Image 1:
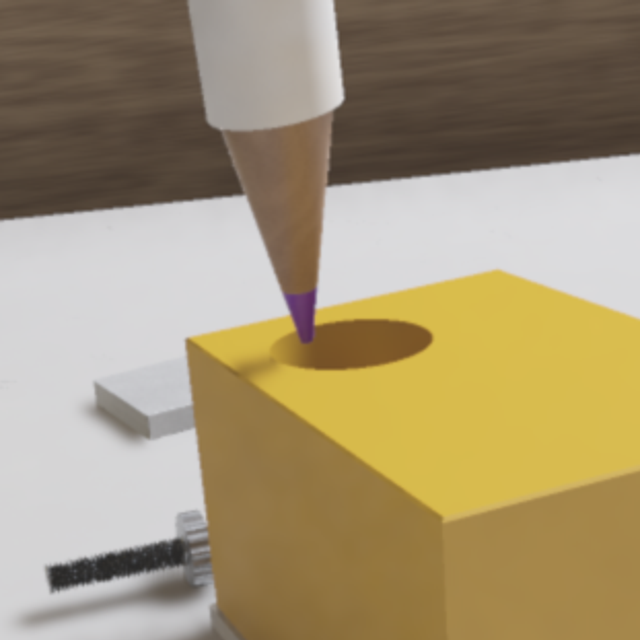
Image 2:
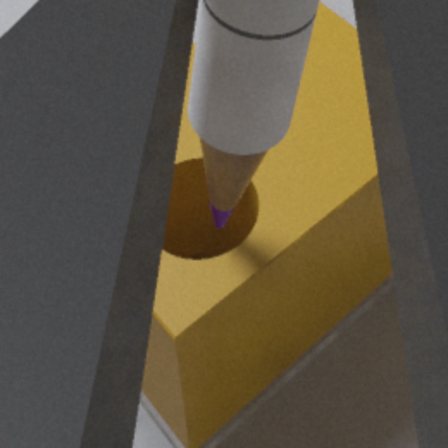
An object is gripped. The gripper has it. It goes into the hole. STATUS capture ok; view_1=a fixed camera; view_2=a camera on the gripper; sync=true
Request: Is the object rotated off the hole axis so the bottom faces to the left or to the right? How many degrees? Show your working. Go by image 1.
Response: Bottom at [306, 340]
30 mm back along its center line: [280, 146]
If it were straight, that would be at [289, 138]
The difference has a component of 9.9 px to the left
At about 7.17 px/mm, that's 9.9 / 7.17 = 1.4 mm
Its upper end leans asin(1.4 / 30) = 3° that way, so its bottom points to the right
Answer: right, 3 degrees

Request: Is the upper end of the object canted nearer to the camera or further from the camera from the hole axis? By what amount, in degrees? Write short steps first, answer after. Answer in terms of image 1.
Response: If it were straight, the object would be seen about 73° from end-on
It's seen about 65° from end-on
Its upper end leans 73 - 65 = 8° nearer to the camera, so its bottom points further from the camera
Answer: nearer, 8 degrees

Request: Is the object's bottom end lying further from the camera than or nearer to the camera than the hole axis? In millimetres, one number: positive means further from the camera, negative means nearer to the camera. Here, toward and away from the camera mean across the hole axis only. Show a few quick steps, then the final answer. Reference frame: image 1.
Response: Image 1: bottom at [306, 340], hole at [350, 343]
Image 2: bottom at [219, 224], hole at [200, 206]
Let g be the gap along the axis, d the offset away from image 1's camera, and s the offset to the right in image 1
s ≈ -6.5 mm
In image 1 it looks 0.9 mm out along the axis: 0.95 g + 0.3 d + 0.01 s = 0.9
In image 2 it looks 3.5 mm across the axis (right is positive): -0.98 d - 0.17 s = 3.5
Solving: g = 1.8 mm, d = -2.4 mm
Answer: -2.4

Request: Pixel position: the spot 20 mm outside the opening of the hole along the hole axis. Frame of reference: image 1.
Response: [341, 212]

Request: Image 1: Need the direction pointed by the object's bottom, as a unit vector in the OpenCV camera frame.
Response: [0.19, 0.84, 0.51]

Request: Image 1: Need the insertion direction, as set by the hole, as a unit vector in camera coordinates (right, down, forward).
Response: [0.13, 0.91, 0.40]

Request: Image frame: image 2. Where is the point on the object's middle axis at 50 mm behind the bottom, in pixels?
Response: [249, 56]

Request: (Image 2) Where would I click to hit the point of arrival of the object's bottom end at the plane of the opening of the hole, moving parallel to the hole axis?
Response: [219, 229]

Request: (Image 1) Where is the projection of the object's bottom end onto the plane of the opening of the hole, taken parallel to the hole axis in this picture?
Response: [307, 352]

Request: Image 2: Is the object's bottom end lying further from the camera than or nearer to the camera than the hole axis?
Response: nearer

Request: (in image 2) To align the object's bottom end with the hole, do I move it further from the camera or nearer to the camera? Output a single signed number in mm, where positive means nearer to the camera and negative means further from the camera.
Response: -5.9
